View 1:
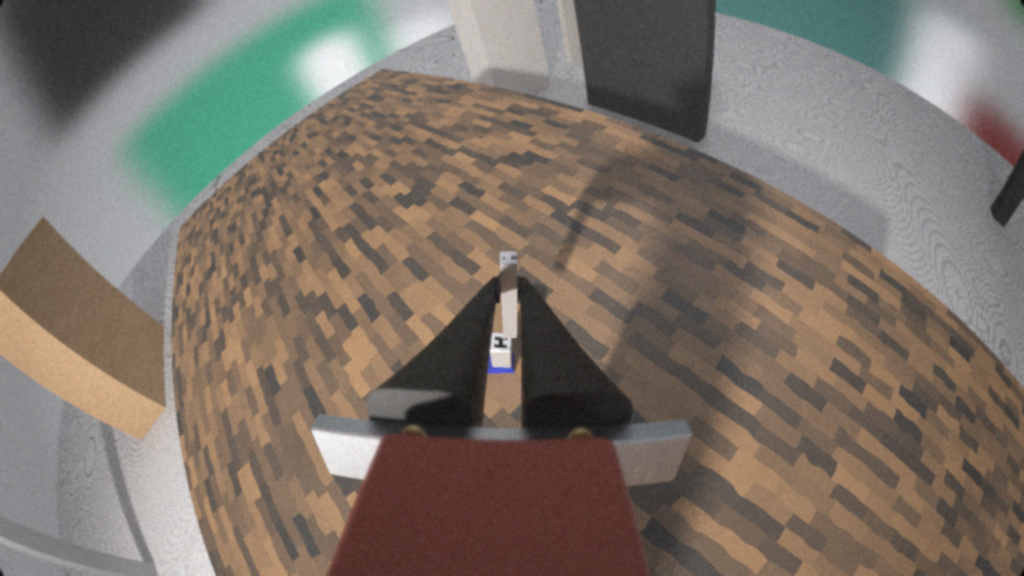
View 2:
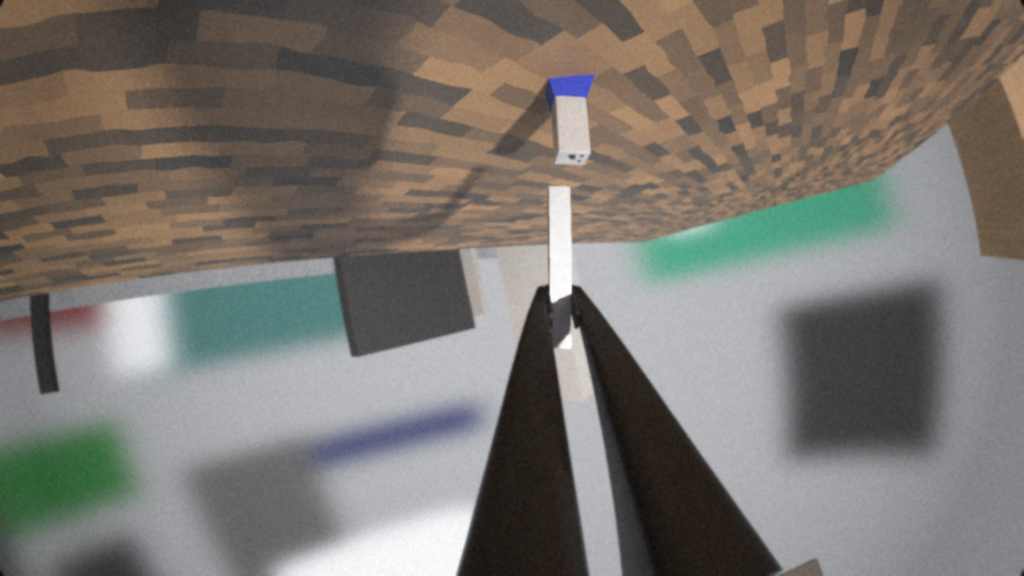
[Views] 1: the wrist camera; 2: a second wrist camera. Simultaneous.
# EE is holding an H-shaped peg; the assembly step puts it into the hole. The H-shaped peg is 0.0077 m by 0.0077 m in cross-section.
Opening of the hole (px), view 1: [500, 341]
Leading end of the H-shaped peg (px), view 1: [510, 332]
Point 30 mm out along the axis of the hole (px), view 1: [498, 317]
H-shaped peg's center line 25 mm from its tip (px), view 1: [509, 305]
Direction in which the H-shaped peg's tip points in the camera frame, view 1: [0.01, 0.66, 0.75]
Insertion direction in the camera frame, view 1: [0.01, 0.57, 0.82]
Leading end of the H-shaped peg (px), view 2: [558, 188]
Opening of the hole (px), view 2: [571, 158]
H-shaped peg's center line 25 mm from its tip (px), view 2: [559, 253]
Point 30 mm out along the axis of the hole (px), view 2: [575, 232]
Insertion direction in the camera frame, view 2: [-0.01, -1.00, 0.05]
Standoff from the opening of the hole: 12.8 mm
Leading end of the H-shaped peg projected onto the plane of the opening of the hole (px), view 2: [556, 158]
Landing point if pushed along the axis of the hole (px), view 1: [510, 342]

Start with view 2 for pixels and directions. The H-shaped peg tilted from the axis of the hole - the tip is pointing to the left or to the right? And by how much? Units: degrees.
1.1° right

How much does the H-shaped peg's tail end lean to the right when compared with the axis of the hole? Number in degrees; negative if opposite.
-1.1

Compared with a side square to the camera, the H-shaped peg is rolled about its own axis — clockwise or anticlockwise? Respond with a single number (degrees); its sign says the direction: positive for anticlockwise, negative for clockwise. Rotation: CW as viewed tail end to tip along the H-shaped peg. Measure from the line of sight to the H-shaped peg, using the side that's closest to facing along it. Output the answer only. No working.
-7.4

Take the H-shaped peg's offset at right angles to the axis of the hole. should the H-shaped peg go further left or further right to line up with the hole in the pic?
further right

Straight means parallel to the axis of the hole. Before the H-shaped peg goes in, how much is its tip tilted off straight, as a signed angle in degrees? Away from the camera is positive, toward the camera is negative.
-6.5°

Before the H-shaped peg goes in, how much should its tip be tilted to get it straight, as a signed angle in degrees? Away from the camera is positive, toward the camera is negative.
+6.5°

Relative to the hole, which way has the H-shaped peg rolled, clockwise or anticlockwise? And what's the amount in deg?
2.2° anticlockwise
